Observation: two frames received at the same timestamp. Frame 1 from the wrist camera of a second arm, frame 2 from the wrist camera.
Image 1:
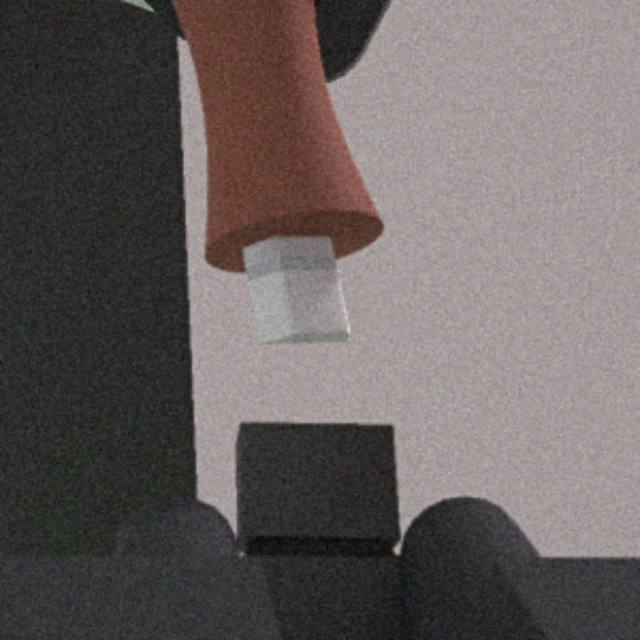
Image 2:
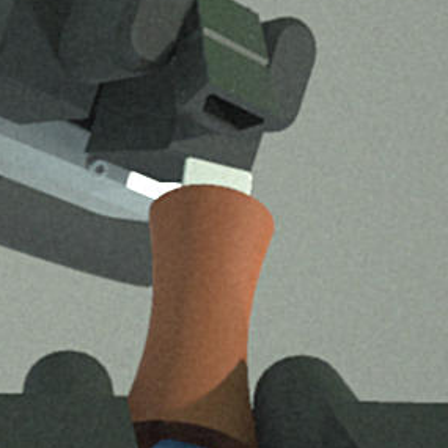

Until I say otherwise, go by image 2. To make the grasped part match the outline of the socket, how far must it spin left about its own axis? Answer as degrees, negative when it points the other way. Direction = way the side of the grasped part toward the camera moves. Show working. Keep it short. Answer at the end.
Across its tip, its midline runs from (185, 164) to (246, 179)
Matched to the socket, that would run from (191, 156) to (239, 186)
So it's rolled about 24° left
So: -24
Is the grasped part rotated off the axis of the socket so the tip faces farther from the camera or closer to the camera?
farther
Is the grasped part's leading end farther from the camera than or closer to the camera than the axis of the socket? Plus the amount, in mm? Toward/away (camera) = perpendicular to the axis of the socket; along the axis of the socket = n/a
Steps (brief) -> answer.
Image 2: tip at (216, 171), socket at (229, 115)
Image 1: tip at (313, 337), socket at (312, 434)
Let g be the gap along the axis, d the offset away from image 2's camera, and s the offset to the right in image 2
s ≈ -3.5 mm
In image 2 it looks 8.8 mm out along the axis: 0.74 g + 0.67 d + 0.01 s = 8.8
In image 1 it looks 0.4 mm across the axis (right is positive): 0.8 d + 0.6 s = 0.4
Solving: g = 9.1 mm, d = 3.1 mm
So: farther, 3.1 mm
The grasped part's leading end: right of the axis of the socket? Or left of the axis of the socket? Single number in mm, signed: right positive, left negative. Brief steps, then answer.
Tip at (216, 171), socket at (229, 115)
Gap along the axis ≈ 9.1 mm
Pushed straight in, it lands at (210, 130)
Its miss has a component of 20.9 px left
Scale that way ≈ 6.06 px/mm
Offset = 20.9 / 6.06 = 3.4 mm
So: -3.4
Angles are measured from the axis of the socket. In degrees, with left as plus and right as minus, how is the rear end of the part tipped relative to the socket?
+11°
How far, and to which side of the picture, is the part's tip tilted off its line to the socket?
11° to the right
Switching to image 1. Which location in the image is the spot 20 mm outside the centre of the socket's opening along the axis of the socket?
(306, 261)
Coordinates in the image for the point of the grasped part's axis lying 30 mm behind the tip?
(261, 83)
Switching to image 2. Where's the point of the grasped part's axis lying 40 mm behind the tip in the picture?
(191, 389)
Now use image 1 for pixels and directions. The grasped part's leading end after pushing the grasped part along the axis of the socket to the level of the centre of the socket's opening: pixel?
(316, 421)
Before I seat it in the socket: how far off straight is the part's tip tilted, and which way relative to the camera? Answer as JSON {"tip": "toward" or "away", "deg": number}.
{"tip": "away", "deg": 7}
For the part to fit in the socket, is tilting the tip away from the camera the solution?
No
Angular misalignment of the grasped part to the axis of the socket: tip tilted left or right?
right
